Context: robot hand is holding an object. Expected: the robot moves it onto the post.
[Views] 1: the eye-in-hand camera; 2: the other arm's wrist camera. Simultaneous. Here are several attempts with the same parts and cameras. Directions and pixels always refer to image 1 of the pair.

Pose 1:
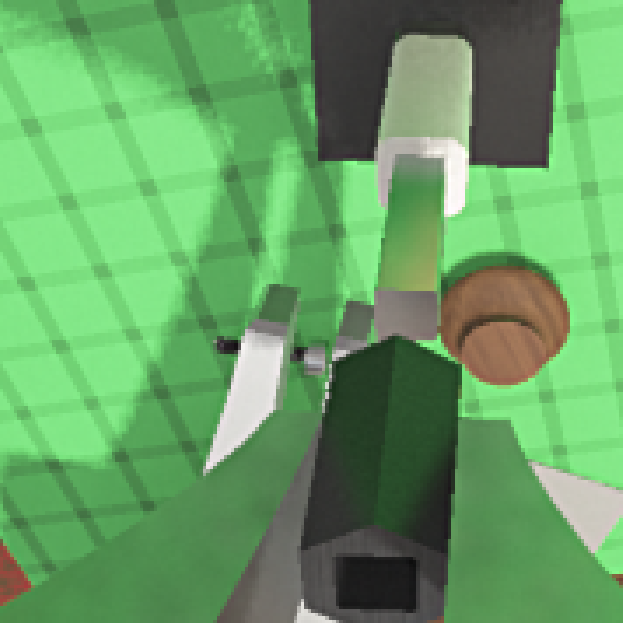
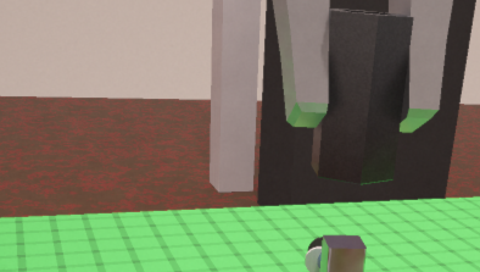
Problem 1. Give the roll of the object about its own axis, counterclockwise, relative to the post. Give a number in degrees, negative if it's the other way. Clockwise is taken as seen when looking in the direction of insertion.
0

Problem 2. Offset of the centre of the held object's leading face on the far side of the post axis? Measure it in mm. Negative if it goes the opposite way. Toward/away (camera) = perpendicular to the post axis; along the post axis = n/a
0.0

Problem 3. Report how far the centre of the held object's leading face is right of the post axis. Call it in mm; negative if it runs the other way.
0.0

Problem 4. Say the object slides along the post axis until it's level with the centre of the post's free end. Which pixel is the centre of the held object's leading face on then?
[406, 315]

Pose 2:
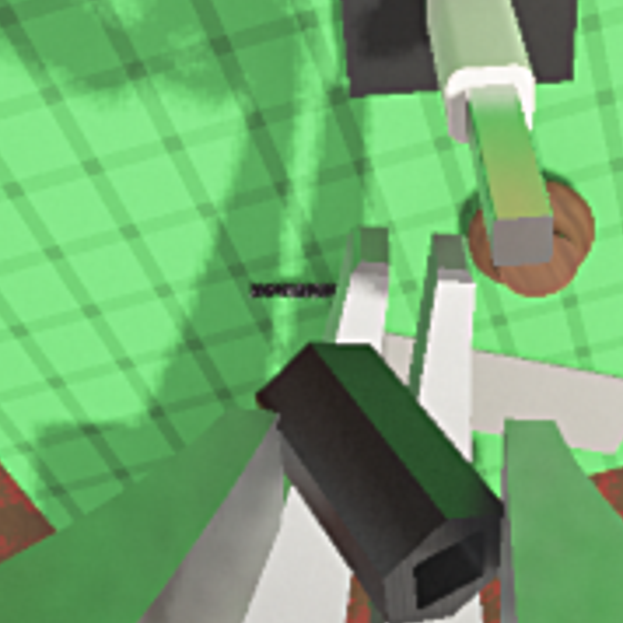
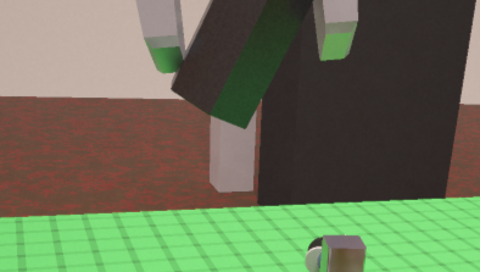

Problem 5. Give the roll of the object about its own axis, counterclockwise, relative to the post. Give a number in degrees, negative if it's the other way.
+1

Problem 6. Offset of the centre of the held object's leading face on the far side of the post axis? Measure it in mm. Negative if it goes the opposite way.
-3.2

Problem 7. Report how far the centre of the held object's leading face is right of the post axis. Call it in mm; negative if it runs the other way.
-33.4

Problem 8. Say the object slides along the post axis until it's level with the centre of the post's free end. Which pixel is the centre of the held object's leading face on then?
[311, 255]
